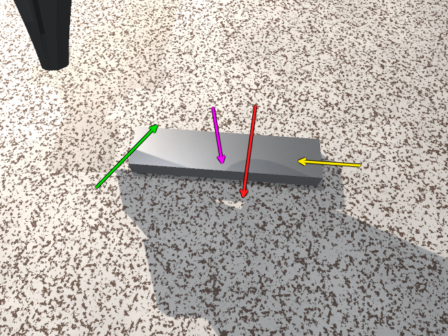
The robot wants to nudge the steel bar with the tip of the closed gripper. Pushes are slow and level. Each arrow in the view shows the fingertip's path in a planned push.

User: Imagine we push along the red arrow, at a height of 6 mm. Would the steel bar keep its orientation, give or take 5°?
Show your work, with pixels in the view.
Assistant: The push goes from (255, 106) to (243, 196).
In the view, it goes mostly down.
The center of mass is at (225, 155).
The push's line passes right of the center of mass.
Pushing down, right of the center of mass, turns it clockwise.
Answer: No.
